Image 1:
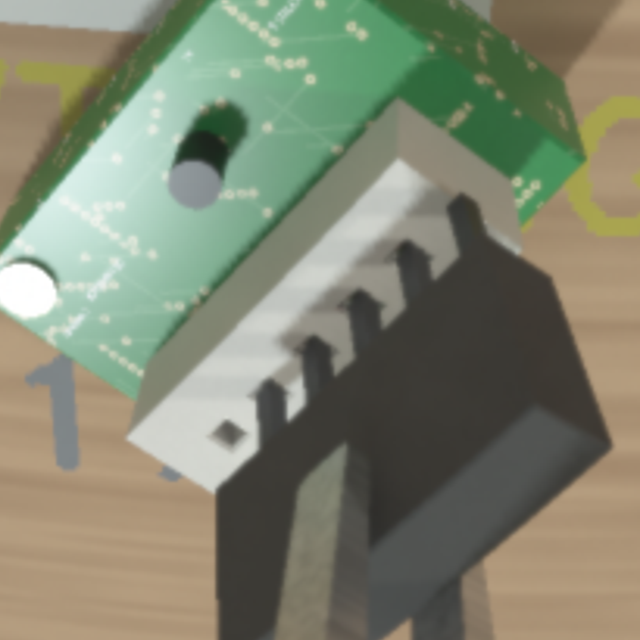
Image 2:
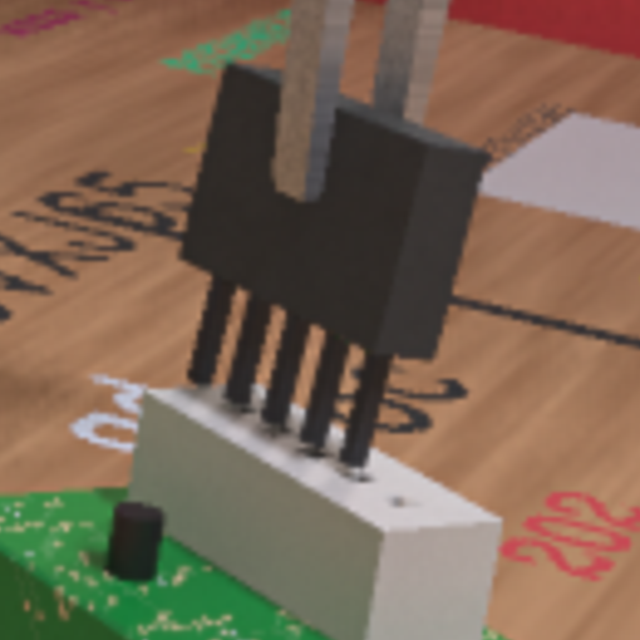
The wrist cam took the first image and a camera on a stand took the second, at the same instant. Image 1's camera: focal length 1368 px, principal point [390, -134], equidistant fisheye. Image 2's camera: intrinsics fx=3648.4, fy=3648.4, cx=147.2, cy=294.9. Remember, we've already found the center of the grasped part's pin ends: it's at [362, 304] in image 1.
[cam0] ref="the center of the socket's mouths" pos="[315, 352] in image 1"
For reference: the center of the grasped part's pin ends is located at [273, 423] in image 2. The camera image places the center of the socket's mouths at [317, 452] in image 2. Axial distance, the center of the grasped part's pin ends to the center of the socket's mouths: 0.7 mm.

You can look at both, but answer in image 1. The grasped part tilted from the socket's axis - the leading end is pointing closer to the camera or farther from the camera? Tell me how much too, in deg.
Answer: Closer, 3.1°
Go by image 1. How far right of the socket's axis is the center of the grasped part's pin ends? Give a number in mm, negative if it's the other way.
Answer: 4.8
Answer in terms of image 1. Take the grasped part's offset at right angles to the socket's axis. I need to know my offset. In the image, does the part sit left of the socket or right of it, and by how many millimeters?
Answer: Right of it, 4.8 mm
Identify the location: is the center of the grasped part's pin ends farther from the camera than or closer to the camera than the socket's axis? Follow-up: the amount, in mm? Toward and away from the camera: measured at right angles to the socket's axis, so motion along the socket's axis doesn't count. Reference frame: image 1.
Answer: Closer, 7.3 mm
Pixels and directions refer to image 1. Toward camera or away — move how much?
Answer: 7.3 mm away from the camera.
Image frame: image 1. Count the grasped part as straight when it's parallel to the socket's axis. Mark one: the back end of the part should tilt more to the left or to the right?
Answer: left
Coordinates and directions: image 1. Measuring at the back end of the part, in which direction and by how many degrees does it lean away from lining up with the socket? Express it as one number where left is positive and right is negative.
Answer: -6.4°
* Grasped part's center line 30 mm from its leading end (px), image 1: [393, 498]
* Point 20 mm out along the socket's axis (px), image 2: [344, 291]
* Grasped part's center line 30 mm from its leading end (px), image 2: [333, 182]
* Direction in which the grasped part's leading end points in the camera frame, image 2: [-0.23, 0.96, 0.18]
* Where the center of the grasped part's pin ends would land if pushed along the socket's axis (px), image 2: [272, 428]
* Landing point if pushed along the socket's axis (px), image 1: [362, 300]
